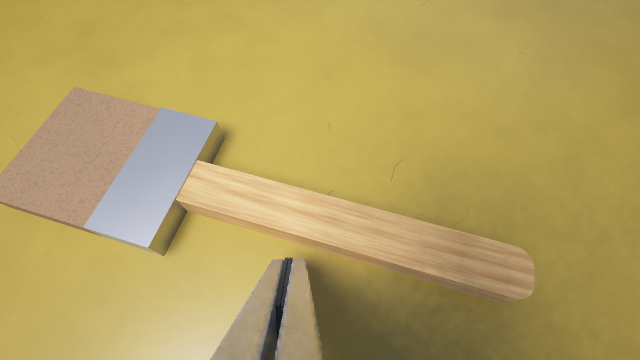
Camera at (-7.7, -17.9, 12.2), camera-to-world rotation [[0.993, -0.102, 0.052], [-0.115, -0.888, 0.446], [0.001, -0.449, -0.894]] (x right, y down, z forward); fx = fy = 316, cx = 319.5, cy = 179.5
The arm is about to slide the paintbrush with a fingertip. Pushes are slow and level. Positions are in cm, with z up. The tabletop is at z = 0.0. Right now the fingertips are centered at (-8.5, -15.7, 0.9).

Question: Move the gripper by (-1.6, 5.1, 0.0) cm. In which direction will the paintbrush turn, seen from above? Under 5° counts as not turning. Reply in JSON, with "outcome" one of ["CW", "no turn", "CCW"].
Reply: {"outcome": "CCW"}
